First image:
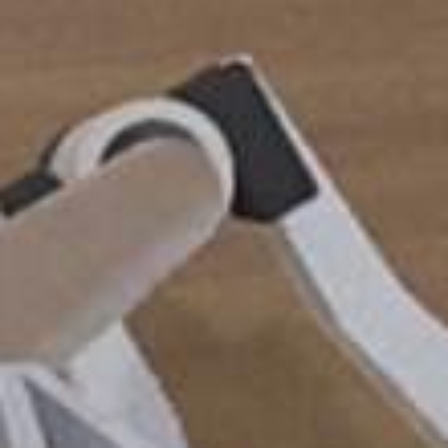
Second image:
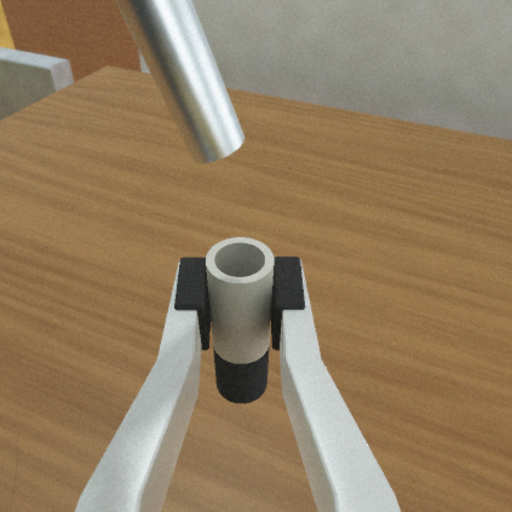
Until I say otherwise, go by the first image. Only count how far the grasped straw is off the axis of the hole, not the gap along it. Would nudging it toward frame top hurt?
No

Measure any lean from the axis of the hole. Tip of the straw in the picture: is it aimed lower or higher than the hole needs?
higher

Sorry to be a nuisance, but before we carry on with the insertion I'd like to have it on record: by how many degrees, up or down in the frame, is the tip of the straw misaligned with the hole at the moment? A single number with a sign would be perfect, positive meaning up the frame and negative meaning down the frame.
+8°

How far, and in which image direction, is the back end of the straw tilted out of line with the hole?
18° to the left

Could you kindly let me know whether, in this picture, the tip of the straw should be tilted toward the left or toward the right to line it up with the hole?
The tip should be tilted toward the left.

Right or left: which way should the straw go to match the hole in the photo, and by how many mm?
Right, 3.0 mm

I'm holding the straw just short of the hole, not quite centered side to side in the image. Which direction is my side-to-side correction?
Rightward.

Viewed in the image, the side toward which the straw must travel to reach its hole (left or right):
Right
